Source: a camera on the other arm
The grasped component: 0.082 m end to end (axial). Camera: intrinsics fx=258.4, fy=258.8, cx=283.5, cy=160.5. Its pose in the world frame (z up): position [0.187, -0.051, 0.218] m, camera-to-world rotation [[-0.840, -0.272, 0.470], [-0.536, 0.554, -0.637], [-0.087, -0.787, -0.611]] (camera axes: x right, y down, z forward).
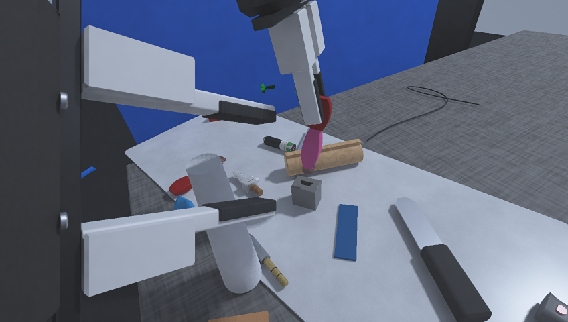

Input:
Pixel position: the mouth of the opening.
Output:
(306, 183)

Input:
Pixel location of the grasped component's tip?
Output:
(307, 172)

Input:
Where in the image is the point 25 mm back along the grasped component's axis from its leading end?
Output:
(311, 152)

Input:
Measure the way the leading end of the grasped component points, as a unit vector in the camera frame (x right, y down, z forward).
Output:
[-0.10, 0.80, 0.59]

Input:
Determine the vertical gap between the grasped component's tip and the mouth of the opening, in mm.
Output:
16.1

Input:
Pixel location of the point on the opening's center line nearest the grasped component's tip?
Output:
(305, 172)

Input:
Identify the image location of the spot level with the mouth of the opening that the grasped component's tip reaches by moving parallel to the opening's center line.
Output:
(307, 183)

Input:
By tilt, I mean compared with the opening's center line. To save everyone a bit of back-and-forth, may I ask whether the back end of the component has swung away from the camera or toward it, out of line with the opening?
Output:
Away

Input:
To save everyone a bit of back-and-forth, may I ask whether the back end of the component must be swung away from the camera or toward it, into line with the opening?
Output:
Toward

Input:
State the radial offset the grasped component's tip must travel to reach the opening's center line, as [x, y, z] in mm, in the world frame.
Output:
[1.6, 0.3, 0.0]

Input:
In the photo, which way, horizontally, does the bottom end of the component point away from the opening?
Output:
Left

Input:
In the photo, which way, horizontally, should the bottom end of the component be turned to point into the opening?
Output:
Right

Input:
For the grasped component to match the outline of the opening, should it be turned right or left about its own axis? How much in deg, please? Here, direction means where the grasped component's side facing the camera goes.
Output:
Can't tell exactly from this view: somewhere between 14° left and 16° right. A closer look or another angle would help.
